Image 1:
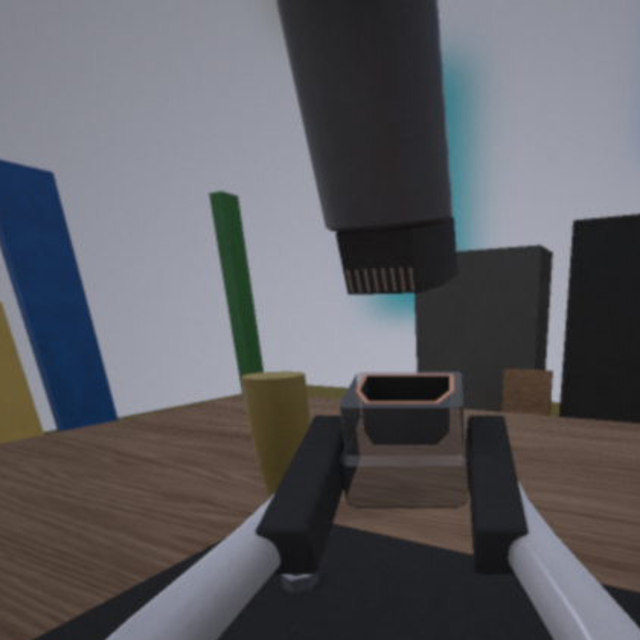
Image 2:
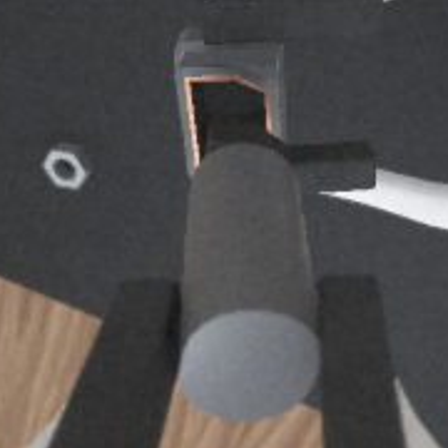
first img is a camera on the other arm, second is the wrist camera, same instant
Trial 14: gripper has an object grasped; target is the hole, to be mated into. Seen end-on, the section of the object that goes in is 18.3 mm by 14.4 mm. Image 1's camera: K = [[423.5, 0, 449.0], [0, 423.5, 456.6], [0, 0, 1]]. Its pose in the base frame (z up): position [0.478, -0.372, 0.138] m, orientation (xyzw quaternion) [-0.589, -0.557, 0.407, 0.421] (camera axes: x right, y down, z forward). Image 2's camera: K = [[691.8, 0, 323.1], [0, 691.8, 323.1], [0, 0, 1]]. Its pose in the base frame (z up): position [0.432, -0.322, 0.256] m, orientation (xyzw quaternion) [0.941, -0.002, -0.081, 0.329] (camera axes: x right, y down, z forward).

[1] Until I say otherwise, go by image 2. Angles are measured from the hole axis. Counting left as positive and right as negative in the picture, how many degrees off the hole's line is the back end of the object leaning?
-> -3°
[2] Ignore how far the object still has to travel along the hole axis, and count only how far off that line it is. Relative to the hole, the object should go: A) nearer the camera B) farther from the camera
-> B
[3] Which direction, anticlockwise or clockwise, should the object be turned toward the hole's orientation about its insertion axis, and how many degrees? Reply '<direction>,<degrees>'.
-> anticlockwise,16
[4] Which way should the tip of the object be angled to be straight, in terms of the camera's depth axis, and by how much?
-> Away from the camera, 4°
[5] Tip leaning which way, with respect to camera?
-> Toward the camera.
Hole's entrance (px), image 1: (405, 387)
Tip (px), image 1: (398, 284)
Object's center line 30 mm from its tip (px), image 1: (366, 58)
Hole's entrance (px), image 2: (230, 125)
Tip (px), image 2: (242, 168)
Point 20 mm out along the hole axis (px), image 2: (226, 168)
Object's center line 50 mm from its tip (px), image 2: (250, 367)
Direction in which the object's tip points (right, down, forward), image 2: [-0.11, -0.68, 0.73]
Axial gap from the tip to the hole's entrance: 20.7 mm
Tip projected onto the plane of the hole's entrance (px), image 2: (245, 124)
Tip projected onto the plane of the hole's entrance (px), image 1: (404, 393)
